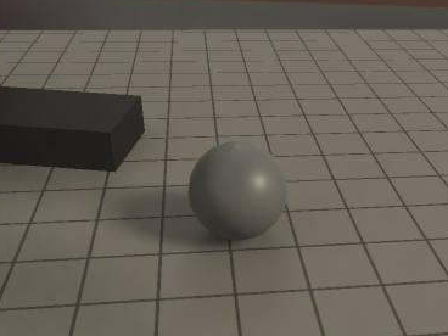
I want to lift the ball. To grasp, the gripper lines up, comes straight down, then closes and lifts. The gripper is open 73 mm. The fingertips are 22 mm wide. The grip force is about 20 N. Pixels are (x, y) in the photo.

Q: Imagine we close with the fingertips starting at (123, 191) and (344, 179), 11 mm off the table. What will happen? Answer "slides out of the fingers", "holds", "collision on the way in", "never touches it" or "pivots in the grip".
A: holds
